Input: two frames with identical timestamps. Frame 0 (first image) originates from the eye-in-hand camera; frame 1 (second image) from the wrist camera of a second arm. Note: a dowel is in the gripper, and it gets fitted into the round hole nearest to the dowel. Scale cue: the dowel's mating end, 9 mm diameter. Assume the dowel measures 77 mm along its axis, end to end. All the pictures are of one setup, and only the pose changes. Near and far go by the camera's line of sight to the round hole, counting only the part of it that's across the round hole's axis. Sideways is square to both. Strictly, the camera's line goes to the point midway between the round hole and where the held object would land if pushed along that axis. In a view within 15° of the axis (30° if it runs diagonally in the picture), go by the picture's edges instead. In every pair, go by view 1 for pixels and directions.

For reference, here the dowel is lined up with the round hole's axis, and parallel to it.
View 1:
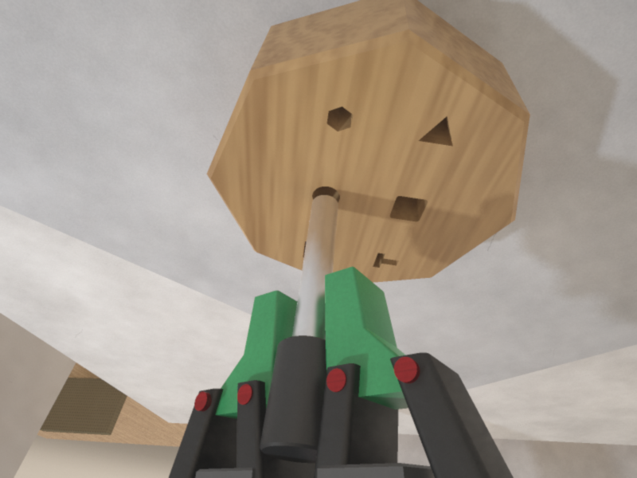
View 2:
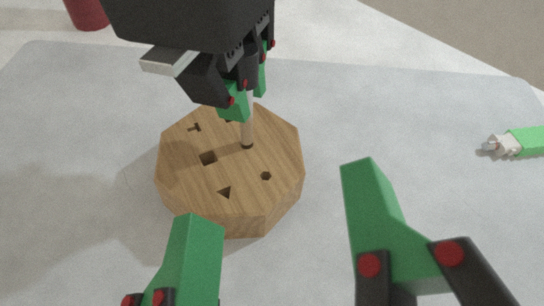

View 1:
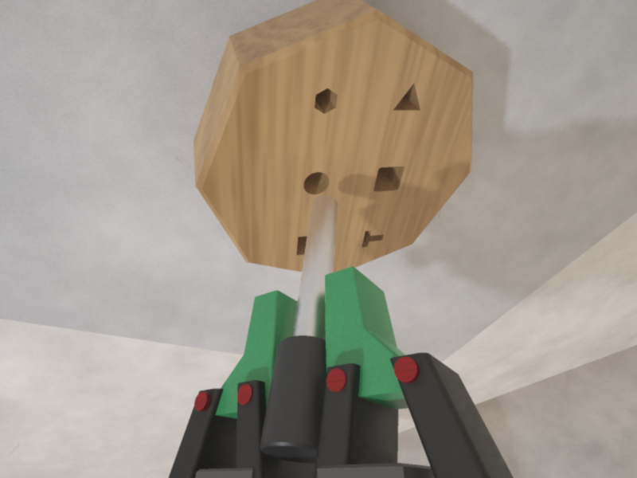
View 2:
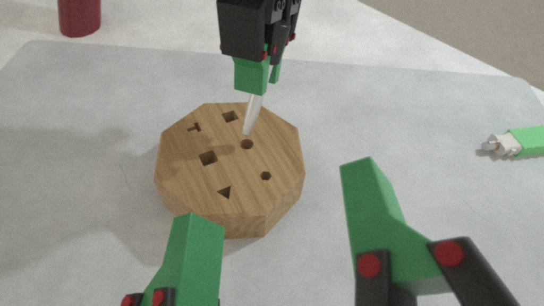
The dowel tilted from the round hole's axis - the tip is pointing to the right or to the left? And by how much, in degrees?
right, 21°

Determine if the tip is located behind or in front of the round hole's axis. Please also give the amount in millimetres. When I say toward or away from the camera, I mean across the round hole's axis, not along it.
0 mm

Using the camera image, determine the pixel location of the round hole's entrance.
(316, 183)

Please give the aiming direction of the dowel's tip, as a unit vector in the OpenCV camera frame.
[0.09, -0.75, 0.66]

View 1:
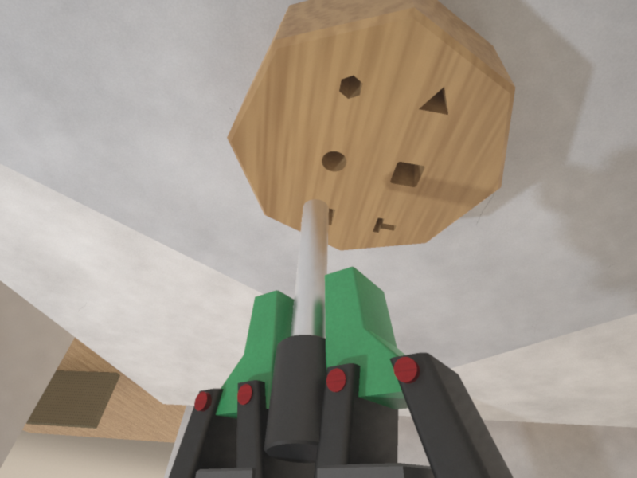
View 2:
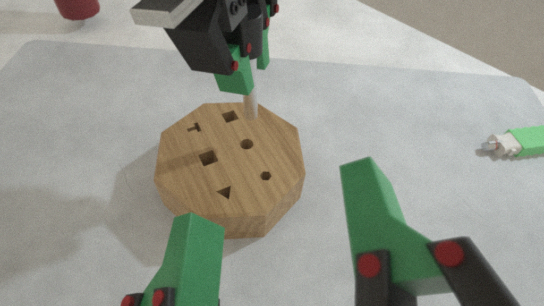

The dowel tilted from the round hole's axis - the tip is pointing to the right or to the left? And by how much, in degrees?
left, 3°

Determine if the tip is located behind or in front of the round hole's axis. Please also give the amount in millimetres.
behind, 2 mm

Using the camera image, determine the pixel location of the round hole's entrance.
(334, 161)

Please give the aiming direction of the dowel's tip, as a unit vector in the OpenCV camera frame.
[0.03, -0.72, 0.69]

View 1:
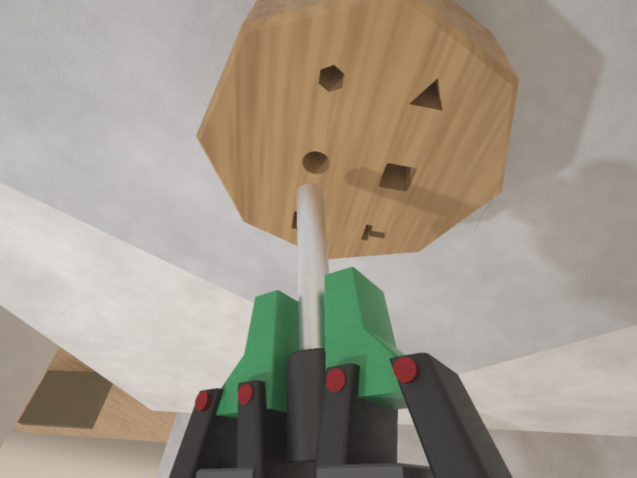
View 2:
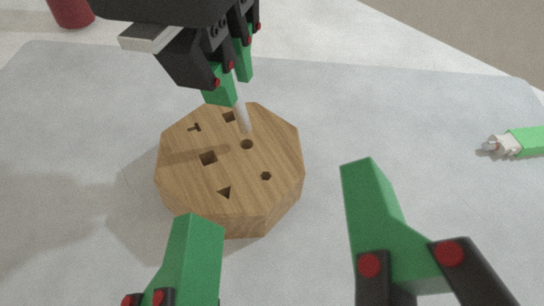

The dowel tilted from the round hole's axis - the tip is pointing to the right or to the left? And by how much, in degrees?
left, 9°

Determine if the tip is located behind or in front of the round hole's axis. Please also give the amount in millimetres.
behind, 1 mm

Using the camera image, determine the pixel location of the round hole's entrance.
(316, 163)

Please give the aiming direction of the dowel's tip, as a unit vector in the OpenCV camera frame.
[-0.04, -0.86, 0.51]
